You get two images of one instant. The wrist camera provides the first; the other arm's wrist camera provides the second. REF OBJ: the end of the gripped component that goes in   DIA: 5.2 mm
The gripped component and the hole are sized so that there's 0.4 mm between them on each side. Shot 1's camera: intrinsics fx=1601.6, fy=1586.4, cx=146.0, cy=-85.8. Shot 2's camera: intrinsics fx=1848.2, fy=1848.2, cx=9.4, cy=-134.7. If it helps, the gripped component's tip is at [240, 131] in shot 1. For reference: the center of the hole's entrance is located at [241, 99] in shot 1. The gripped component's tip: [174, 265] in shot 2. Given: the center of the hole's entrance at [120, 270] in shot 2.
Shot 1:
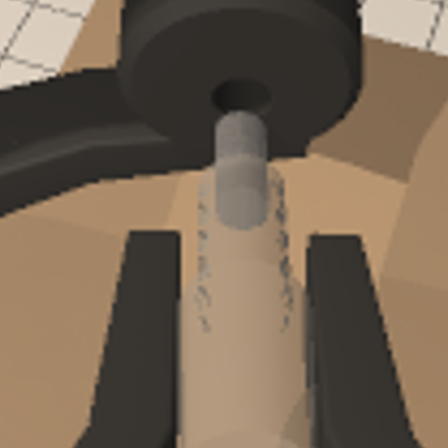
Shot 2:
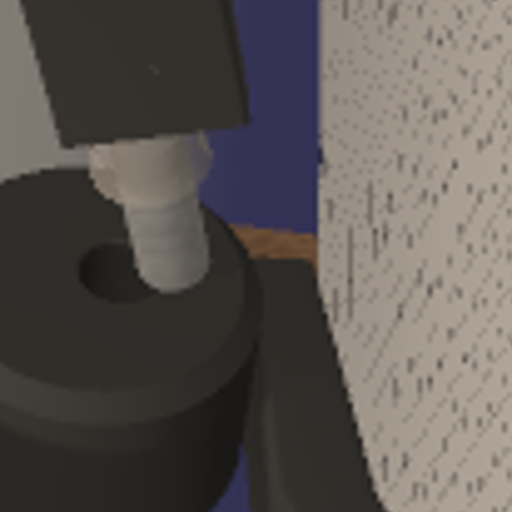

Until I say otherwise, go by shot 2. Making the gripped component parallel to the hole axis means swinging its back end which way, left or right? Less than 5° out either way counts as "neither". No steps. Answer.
Right
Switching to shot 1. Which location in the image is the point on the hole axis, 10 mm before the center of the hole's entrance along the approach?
[241, 175]
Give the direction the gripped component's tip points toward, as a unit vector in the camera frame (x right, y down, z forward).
[0.04, -0.45, 0.89]
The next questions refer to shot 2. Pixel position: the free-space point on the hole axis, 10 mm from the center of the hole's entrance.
[130, 169]
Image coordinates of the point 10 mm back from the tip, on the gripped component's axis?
[151, 162]
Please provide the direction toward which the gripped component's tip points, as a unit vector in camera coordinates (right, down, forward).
[0.21, 0.82, 0.53]
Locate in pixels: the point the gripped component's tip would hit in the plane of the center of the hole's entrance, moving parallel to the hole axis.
[173, 275]
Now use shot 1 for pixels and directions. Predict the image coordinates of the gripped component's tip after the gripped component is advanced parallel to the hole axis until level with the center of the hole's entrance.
[240, 124]
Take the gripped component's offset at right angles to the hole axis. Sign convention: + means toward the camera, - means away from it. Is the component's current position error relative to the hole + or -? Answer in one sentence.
The error is -.
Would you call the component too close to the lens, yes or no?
No
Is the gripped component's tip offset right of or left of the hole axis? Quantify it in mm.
0.2 mm left
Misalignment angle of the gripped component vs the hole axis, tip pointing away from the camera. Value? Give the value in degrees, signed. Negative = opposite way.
14.1
